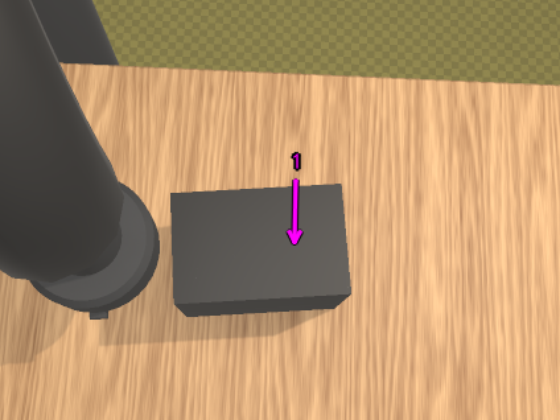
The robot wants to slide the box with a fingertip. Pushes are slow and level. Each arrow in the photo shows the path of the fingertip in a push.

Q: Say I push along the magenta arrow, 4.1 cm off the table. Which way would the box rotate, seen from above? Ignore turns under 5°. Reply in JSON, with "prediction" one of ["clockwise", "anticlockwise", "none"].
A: {"prediction": "clockwise"}

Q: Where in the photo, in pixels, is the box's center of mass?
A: (258, 255)

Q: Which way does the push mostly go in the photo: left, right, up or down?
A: down

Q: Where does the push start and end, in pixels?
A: From (295, 180) to (294, 242)
